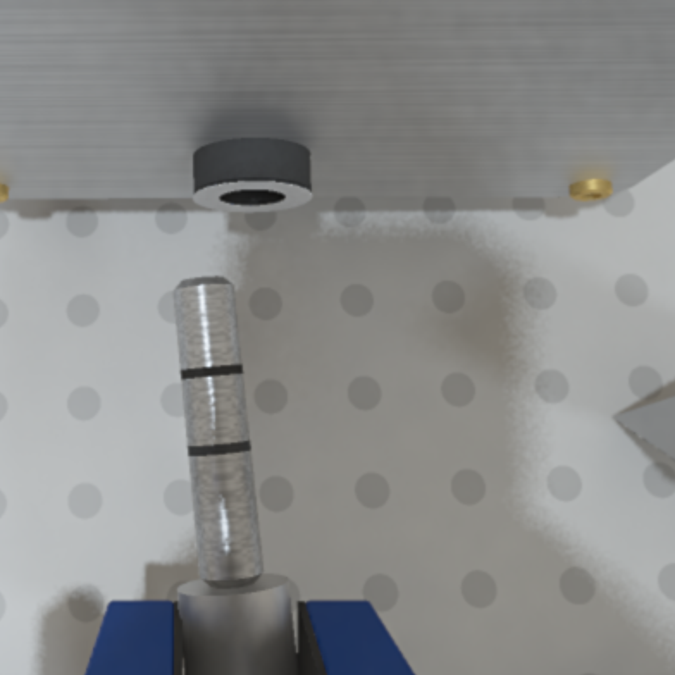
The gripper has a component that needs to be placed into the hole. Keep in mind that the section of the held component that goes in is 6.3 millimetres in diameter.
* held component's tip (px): (202, 279)
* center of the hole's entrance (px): (252, 197)
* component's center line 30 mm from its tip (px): (232, 584)
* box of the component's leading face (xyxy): [181, 275, 223, 282]
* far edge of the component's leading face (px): (202, 281)
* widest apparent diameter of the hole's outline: 67 px
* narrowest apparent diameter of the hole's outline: 17 px
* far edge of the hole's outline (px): (251, 205)
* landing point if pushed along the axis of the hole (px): (202, 210)
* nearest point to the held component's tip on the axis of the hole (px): (253, 269)
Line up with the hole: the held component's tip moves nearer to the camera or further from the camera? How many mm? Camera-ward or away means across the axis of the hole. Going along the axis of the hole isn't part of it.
nearer, 5 mm
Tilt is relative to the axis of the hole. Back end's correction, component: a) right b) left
b
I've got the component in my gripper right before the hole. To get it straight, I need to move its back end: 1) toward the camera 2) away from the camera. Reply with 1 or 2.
1
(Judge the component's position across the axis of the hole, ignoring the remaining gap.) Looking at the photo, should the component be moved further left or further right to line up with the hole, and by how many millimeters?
Further right, 5 mm
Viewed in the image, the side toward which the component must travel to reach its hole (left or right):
Right
